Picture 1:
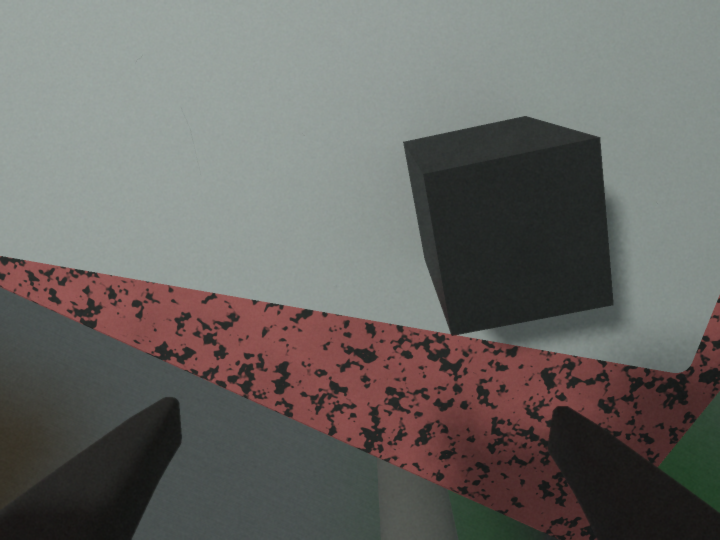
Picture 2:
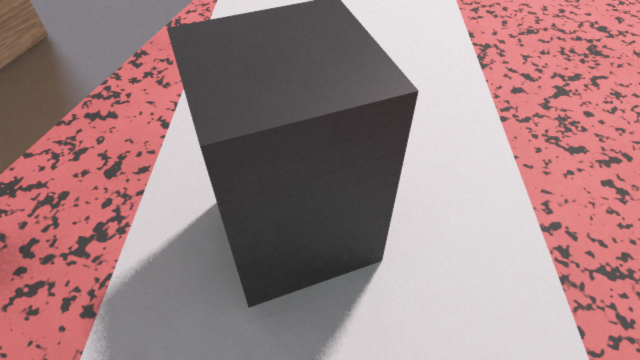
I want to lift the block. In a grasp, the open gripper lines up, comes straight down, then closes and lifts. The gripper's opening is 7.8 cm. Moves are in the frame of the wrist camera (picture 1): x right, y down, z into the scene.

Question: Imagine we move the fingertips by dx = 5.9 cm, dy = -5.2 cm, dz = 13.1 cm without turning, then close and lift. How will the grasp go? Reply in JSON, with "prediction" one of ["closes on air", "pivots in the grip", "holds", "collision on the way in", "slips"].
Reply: {"prediction": "holds"}

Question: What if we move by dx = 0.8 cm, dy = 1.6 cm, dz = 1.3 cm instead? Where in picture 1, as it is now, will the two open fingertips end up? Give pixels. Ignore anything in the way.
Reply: (231, 474) and (566, 481)

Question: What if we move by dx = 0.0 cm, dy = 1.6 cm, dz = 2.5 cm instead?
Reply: (209, 460) and (519, 467)

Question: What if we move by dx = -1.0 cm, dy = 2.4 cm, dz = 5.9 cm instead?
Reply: (206, 449) and (459, 454)

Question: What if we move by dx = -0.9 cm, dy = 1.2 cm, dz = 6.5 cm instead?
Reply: (211, 407) and (456, 412)

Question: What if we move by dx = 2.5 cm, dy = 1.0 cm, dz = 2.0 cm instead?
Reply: (308, 442) and (627, 449)
